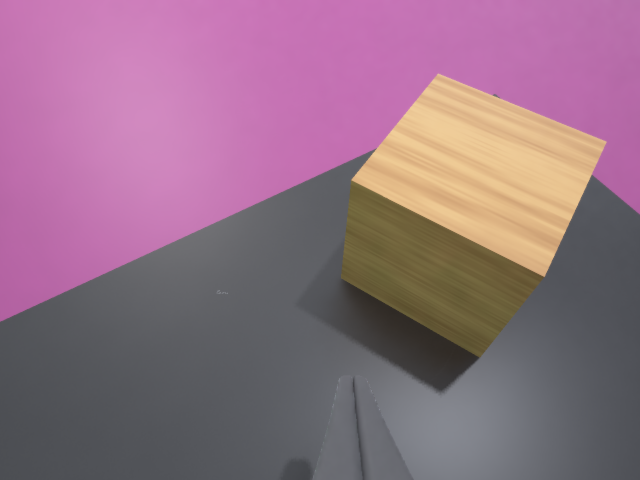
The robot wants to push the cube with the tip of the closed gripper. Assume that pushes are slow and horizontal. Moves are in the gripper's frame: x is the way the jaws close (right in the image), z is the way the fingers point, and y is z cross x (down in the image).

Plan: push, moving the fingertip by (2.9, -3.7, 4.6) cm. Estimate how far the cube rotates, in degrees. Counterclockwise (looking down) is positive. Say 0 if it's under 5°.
-7

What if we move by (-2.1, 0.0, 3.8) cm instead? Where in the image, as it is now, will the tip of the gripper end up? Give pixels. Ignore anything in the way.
(284, 317)

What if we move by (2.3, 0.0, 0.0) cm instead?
(439, 385)
